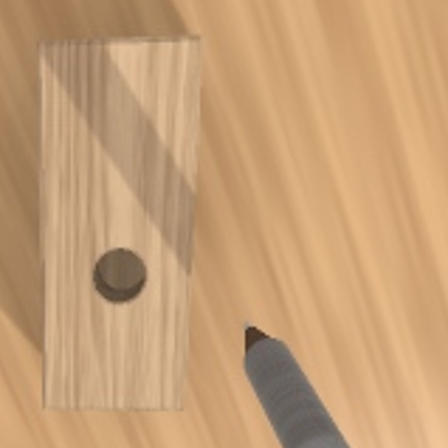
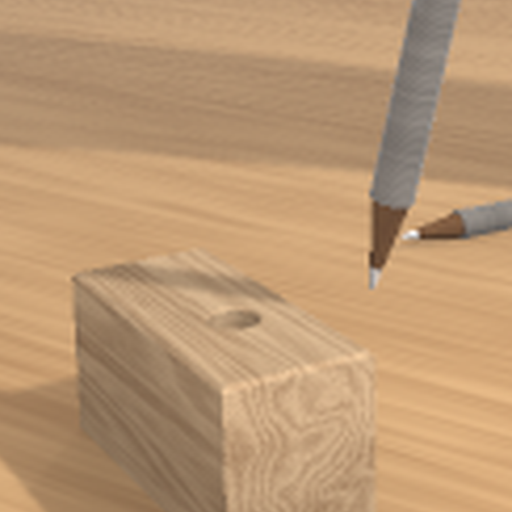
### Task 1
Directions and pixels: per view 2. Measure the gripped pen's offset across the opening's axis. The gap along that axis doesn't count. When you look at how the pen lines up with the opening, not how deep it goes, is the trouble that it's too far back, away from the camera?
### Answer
Yes
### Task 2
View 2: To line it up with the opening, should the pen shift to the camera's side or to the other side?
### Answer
the camera's side
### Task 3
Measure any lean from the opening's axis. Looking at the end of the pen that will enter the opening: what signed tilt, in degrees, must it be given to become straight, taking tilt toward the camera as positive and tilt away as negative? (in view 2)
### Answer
5°
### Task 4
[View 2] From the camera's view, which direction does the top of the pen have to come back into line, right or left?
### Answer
Left
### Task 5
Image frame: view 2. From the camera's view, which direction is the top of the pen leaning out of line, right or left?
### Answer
Right
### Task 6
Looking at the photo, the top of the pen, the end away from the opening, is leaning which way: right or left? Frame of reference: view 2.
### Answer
right
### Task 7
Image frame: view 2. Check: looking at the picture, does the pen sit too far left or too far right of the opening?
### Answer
Too far right
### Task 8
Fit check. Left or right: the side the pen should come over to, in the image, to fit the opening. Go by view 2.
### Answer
Left
